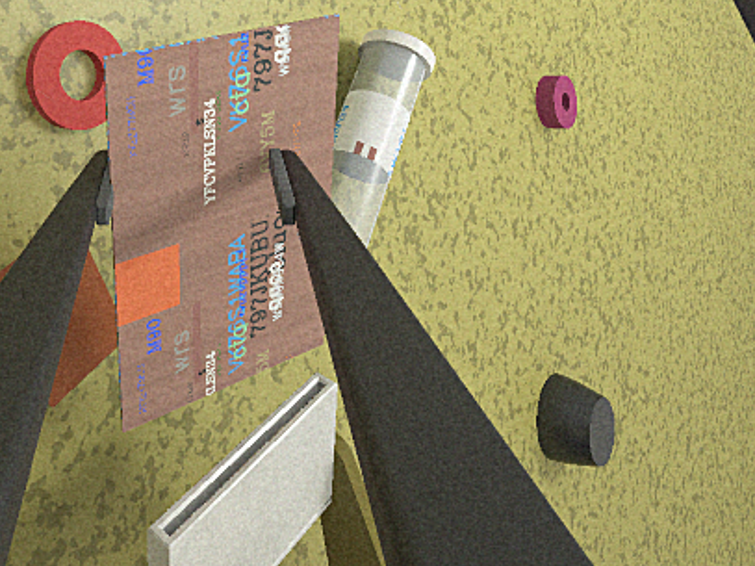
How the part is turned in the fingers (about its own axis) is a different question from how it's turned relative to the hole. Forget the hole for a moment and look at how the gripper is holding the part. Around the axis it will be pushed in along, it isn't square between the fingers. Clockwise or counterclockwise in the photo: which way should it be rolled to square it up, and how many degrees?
clockwise, 28 degrees
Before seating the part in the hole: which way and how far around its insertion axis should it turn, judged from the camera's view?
counterclockwise 18°
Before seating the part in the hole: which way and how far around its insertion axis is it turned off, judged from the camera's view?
clockwise 18°
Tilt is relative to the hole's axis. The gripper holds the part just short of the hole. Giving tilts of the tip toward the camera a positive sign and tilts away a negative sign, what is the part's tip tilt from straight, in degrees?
-2°
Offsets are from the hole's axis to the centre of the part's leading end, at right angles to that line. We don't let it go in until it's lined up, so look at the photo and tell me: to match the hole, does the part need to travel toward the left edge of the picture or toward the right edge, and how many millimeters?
Toward the right edge, 5.6 mm
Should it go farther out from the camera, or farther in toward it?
Farther in toward the camera, 6.4 mm.
